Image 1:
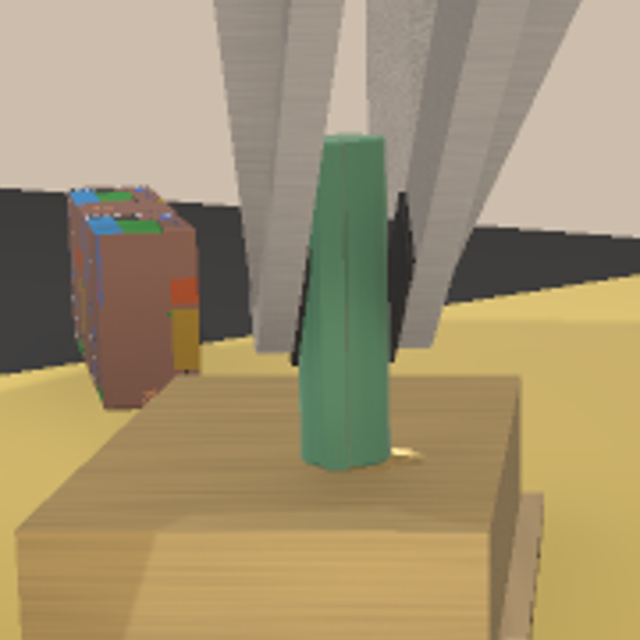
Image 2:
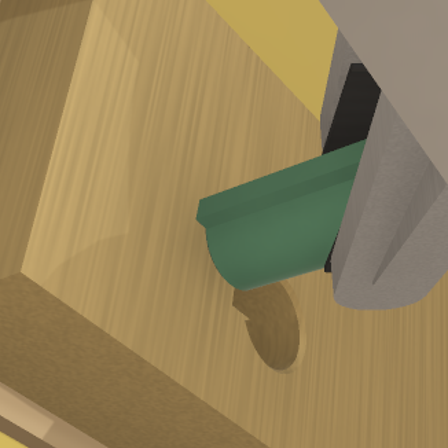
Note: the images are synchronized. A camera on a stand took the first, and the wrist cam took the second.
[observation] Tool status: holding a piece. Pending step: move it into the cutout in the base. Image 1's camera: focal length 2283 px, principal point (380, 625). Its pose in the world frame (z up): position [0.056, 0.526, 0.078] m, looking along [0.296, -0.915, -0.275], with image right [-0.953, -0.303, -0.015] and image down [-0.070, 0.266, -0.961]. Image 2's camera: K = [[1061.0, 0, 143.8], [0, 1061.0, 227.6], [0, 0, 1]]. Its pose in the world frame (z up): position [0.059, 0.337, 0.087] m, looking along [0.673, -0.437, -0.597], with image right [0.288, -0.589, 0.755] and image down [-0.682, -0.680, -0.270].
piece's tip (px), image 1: (345, 459)
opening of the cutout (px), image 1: (374, 458)
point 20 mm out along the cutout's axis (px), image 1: (371, 294)
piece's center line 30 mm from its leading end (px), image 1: (340, 198)
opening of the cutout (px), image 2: (275, 319)
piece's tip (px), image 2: (232, 245)
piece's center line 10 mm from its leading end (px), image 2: (309, 220)
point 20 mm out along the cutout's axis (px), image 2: (431, 278)
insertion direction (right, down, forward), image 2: [-0.76, 0.27, 0.60]
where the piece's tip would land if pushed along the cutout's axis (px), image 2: (214, 251)
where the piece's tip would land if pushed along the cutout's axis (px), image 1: (346, 480)
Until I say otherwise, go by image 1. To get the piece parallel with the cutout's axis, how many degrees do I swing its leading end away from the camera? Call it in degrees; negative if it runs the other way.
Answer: 0.0
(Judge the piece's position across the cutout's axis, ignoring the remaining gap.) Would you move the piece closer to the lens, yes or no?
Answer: No
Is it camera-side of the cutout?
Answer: Yes.
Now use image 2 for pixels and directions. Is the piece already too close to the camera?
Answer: Yes
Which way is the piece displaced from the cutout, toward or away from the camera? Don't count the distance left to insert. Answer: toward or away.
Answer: toward
